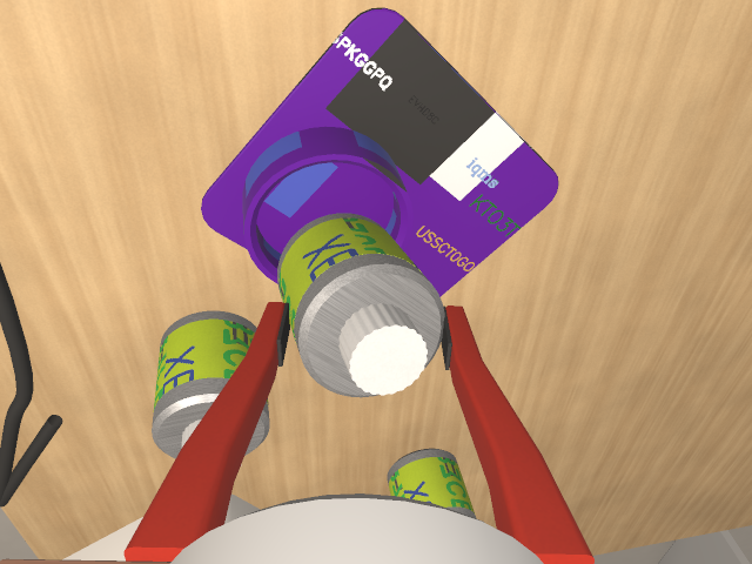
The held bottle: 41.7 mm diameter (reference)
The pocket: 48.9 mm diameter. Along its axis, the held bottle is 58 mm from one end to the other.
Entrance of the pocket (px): [330, 230]
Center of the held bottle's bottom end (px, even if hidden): [338, 270]
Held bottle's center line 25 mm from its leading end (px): [356, 302]
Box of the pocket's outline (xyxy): [256, 165, 401, 286]
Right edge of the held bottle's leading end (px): [390, 254]
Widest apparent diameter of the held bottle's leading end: 111 px
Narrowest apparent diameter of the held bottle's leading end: 99 px
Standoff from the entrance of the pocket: 7 mm
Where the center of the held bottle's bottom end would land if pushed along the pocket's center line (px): [335, 257]
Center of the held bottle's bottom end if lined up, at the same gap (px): [333, 242]
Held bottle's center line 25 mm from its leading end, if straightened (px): [350, 321]

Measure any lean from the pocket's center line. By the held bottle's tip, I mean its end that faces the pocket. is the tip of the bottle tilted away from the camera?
yes

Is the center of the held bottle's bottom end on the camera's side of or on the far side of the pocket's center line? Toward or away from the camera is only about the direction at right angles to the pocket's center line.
Far side

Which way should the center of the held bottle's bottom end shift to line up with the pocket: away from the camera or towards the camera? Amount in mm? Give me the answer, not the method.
12 mm towards

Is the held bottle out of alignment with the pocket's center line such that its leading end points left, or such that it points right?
Left

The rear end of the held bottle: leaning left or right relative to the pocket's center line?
Right
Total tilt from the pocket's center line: 16 deg
